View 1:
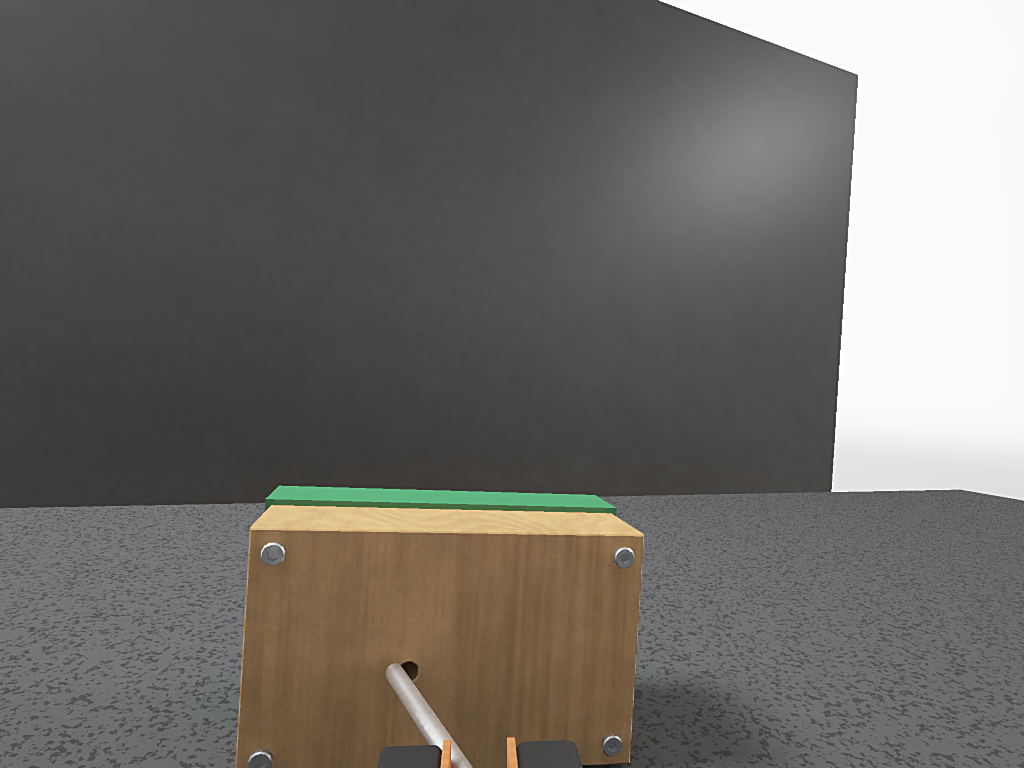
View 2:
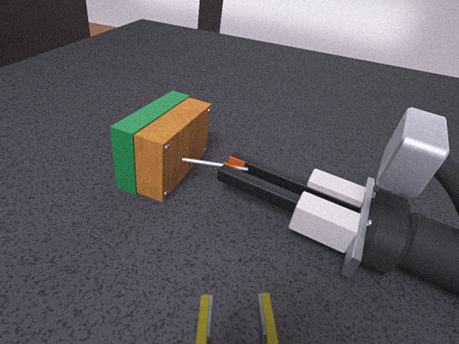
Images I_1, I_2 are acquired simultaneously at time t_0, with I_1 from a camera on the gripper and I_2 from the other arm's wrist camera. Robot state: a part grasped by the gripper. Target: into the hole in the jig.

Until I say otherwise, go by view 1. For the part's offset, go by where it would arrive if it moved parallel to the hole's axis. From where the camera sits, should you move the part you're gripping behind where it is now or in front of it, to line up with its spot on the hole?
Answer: Behind
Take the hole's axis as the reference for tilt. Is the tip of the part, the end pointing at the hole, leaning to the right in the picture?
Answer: No
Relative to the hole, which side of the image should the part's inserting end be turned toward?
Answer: Right
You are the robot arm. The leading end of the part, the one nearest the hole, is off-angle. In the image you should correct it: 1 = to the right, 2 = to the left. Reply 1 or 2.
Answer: 1
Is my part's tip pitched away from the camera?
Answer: No.
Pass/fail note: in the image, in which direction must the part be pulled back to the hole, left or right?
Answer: Right
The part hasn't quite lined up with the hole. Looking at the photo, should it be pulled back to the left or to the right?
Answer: It should be pulled back to the right.
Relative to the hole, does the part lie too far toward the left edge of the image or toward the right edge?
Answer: It lies too far toward the left edge.
